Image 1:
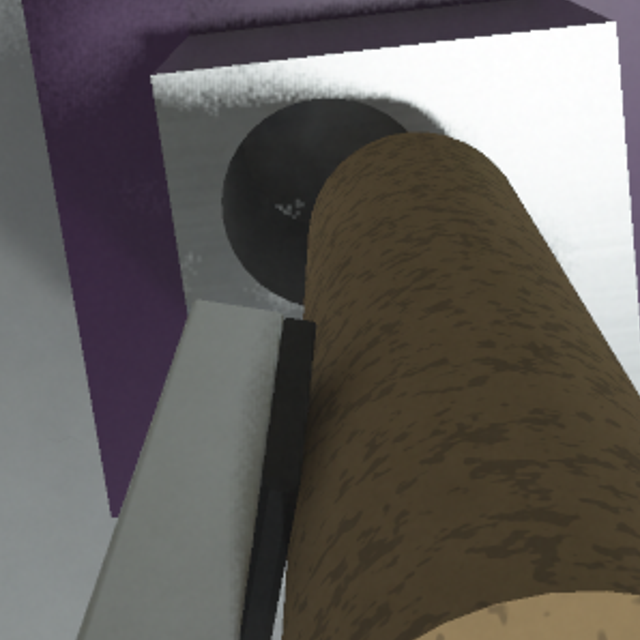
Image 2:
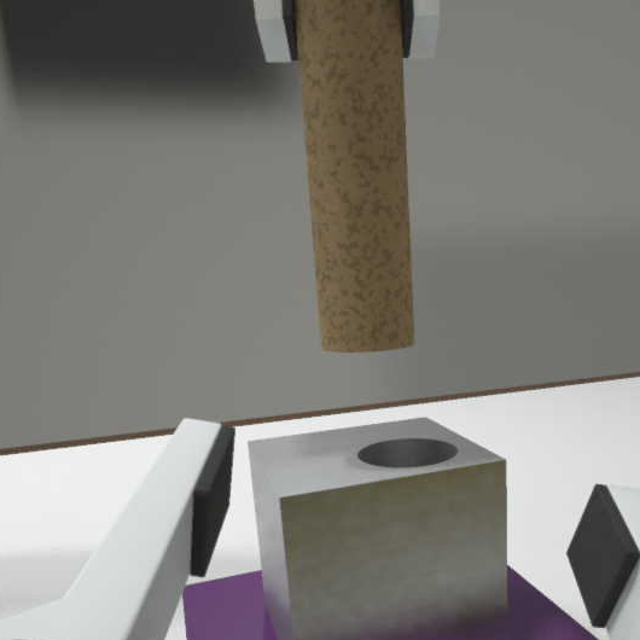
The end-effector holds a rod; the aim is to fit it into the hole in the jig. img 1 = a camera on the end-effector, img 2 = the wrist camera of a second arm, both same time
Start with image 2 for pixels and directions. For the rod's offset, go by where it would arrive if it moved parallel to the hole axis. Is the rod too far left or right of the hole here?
left
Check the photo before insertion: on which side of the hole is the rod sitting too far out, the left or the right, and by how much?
The left, 8.8 mm
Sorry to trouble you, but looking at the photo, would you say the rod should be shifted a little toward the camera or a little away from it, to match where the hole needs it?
away
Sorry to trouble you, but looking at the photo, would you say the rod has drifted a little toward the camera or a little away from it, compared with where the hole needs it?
toward
